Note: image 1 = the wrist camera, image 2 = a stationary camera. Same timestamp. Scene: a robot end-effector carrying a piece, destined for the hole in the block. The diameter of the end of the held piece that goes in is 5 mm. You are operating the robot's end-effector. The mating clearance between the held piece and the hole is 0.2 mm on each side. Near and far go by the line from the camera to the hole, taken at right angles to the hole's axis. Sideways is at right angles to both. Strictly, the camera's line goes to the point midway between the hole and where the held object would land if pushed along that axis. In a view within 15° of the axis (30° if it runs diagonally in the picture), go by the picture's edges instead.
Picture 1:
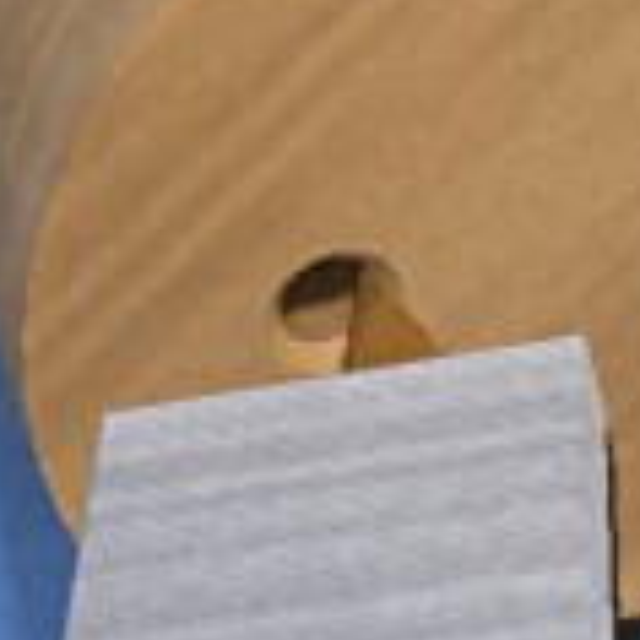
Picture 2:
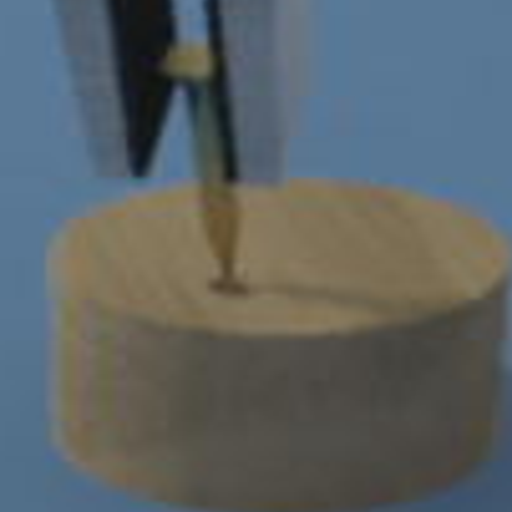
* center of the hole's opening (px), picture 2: x=235, y=285
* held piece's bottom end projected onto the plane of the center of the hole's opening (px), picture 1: x=365, y=276
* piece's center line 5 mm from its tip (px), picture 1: x=383, y=337
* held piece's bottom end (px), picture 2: x=228, y=277
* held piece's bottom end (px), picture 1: x=366, y=278
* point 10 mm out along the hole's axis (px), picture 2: x=236, y=209
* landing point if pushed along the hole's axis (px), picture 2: x=228, y=279
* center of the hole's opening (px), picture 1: x=333, y=312
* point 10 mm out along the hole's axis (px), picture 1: x=397, y=438
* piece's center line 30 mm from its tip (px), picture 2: x=200, y=58
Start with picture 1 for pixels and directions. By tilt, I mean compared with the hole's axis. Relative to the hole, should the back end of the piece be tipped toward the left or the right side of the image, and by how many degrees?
Toward the right side, 7 degrees
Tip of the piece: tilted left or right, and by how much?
Right by 7°
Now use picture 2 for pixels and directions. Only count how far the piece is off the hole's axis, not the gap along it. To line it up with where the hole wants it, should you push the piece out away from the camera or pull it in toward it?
Pull in
